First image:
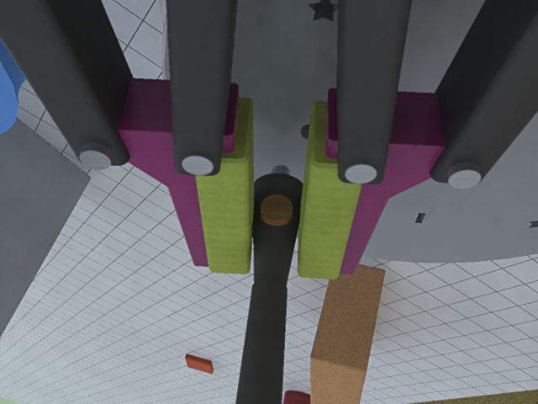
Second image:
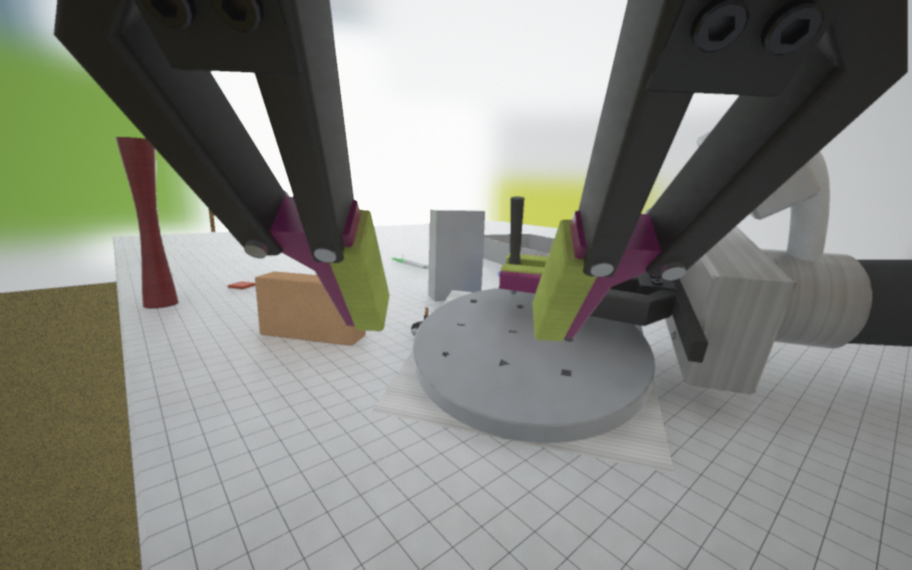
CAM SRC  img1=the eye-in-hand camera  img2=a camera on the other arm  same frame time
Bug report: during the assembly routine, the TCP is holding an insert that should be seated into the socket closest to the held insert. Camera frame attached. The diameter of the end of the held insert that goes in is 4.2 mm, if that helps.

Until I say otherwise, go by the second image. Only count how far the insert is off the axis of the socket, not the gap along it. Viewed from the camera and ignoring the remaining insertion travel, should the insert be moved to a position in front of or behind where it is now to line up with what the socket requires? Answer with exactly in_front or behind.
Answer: in_front
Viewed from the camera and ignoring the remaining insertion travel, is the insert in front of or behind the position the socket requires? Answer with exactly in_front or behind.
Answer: behind
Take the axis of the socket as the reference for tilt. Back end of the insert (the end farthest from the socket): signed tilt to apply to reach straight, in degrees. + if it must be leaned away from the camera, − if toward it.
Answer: -2°
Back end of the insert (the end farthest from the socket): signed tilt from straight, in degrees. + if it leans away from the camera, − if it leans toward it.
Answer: 2°
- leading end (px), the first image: x=281, y=169
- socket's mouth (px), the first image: x=311, y=132
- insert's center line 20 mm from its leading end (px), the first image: x=273, y=250
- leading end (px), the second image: x=513, y=293
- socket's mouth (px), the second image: x=520, y=306
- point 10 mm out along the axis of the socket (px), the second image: x=521, y=292
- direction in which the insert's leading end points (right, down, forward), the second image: [0.02, 0.91, 0.41]
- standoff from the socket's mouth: 5.8 mm
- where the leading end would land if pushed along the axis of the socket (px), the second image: x=513, y=301
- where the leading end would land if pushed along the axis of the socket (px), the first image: x=282, y=148
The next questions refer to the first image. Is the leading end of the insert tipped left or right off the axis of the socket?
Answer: right
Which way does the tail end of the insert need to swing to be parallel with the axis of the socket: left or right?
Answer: right
